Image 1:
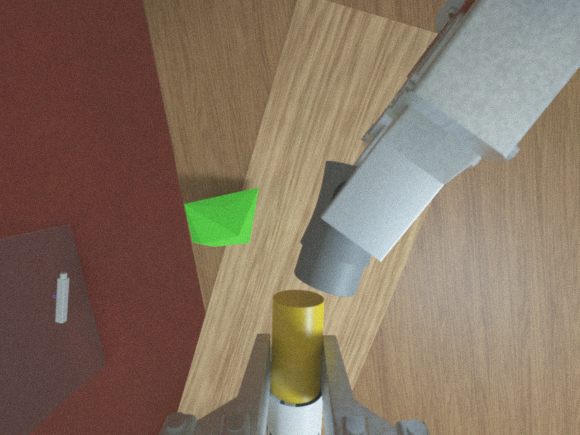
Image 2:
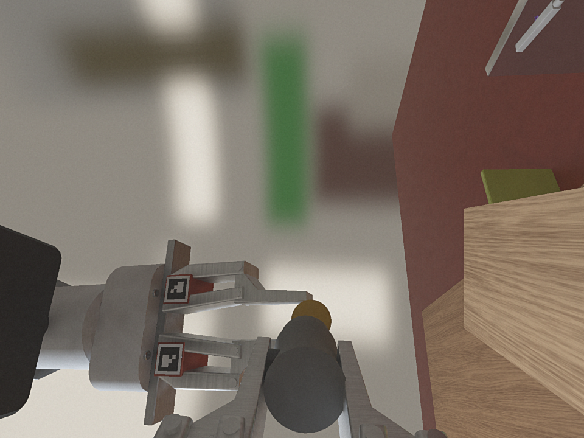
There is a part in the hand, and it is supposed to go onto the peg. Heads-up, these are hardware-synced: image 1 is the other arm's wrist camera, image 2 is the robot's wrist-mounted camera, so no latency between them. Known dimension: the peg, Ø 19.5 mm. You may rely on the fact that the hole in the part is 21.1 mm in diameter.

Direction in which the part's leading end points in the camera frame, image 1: [-0.30, 0.95, 0.10]
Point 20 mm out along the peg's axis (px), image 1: [300, 246]
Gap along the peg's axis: 7.4 mm
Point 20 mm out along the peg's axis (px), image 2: [312, 320]
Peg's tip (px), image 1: [298, 297]
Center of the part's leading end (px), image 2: [305, 341]
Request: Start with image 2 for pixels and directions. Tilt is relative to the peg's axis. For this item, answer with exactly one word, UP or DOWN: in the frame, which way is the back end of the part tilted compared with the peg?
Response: DOWN
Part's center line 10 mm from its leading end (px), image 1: [332, 256]
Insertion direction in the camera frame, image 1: [-0.03, 1.00, 0.08]
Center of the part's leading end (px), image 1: [324, 282]
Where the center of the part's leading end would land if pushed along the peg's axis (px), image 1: [323, 301]
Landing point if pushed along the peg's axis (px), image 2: [305, 340]
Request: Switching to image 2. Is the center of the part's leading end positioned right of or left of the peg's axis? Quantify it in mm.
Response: 2.9 mm left
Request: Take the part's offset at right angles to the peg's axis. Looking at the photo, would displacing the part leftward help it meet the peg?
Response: No
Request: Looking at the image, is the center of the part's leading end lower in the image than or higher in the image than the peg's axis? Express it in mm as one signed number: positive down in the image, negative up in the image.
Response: +9.2
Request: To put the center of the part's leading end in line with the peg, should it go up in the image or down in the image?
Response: Up
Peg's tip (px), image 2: [311, 320]
